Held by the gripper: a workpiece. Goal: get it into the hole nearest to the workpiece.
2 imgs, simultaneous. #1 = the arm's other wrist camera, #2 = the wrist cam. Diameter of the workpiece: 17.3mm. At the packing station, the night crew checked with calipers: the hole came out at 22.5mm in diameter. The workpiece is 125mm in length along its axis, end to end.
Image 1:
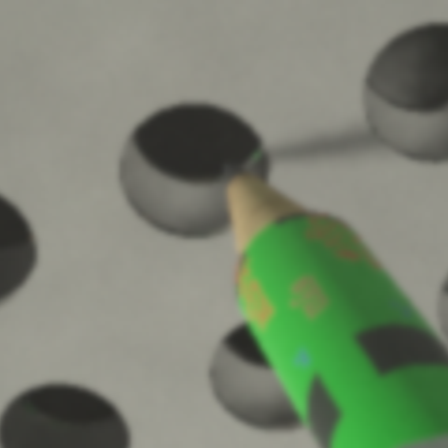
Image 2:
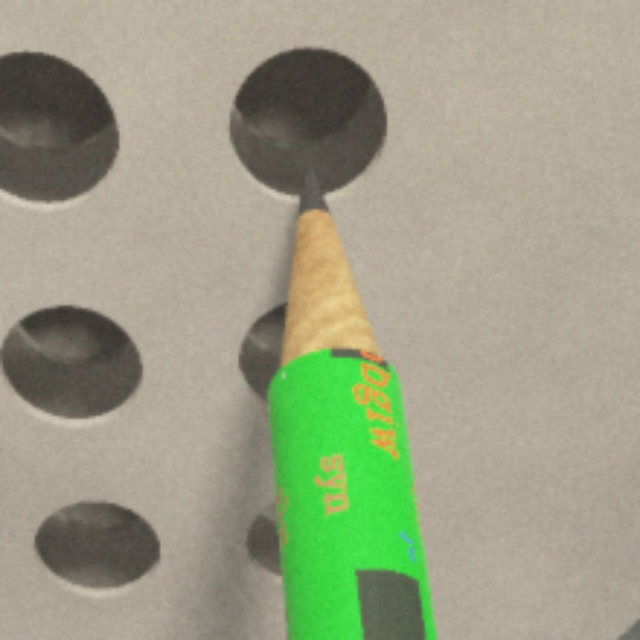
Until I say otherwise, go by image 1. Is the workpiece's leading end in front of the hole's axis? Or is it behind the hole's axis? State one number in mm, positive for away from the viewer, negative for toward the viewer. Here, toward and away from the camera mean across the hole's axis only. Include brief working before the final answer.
Image 1: leading end at (229, 167), hole at (194, 172)
Image 2: leading end at (309, 173), hole at (308, 129)
Let g be the gap along the axis, d the offset away from image 1's camera, and s the offset to the right in image 1
s ≈ 5.0 mm
In image 1 it looks -1.2 mm out along the axis: 0.44 g + 0.9 d - 0.02 s = -1.2
In image 2 it looks 5.9 mm out along the axis: 0.4 g - 0.5 d + 0.76 s = 5.9
Solving: g = 2.3 mm, d = -2.4 mm
Answer: -2.4
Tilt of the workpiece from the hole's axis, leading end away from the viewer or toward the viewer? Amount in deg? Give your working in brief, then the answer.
Leading end at (229, 167)
50 mm back along its center line: (322, 305)
If it were straight, that would be at (220, 348)
The difference has a component of 42.7 px toward the viewer
At about 7.19 px/mm, that's 42.7 / 7.19 = 5.9 mm
Its rear end leans asin(5.9 / 50) = 7° that way, so its leading end points away from the viewer
Answer: away, 7°
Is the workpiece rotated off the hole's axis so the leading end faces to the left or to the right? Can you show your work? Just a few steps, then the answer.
Leading end at (229, 167)
50 mm back along its center line: (322, 305)
If it were straight, that would be at (220, 348)
The difference has a component of 98.0 px to the right
At about 8.39 px/mm, that's 98.0 / 8.39 = 11.7 mm
Its rear end leans asin(11.7 / 50) = 14° that way, so its leading end points to the left
Answer: left
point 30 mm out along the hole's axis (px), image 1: (185, 271)
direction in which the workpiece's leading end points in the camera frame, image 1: [-0.32, -0.44, 0.84]
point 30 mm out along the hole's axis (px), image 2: (324, 231)
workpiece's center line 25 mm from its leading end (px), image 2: (323, 301)
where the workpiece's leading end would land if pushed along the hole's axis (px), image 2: (308, 166)
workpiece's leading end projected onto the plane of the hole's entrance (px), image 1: (229, 160)
